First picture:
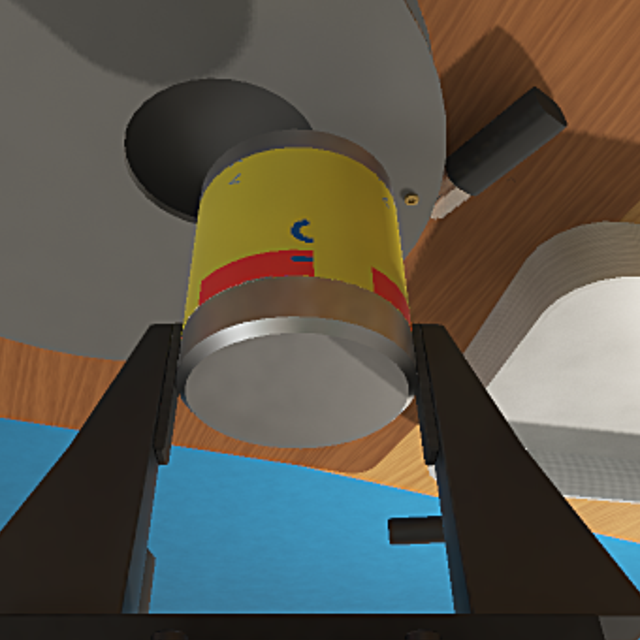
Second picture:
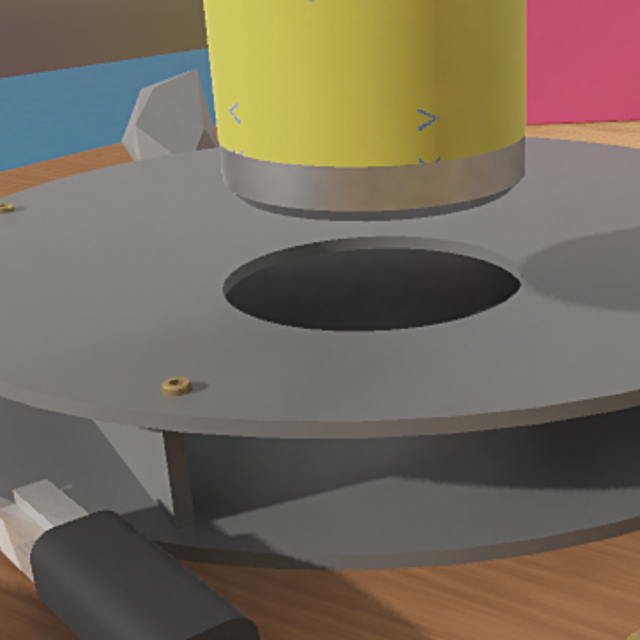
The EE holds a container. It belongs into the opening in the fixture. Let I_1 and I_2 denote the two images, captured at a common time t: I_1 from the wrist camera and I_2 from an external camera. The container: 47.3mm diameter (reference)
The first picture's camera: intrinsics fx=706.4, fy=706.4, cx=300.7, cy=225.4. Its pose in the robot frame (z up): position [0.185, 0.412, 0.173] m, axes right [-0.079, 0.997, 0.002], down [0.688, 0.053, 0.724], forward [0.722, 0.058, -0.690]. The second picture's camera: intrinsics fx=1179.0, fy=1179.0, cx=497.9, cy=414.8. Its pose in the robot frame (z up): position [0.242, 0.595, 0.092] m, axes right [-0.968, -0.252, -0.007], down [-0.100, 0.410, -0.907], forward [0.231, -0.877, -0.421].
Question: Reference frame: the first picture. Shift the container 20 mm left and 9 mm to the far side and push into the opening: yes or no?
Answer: Yes. It's already straight, so go ahead.
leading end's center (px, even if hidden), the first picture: (297, 199)
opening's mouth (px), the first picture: (222, 160)
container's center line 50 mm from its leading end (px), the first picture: (297, 374)
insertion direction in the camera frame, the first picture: [0.00, -0.72, 0.69]
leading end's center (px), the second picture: (376, 184)
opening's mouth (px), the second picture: (374, 278)
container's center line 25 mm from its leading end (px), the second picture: (368, 19)
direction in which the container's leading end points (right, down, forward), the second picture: [0.01, 0.91, 0.42]
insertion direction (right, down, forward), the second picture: [0.01, 0.91, 0.42]
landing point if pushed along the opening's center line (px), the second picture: (383, 319)
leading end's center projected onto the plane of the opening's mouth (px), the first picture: (297, 140)
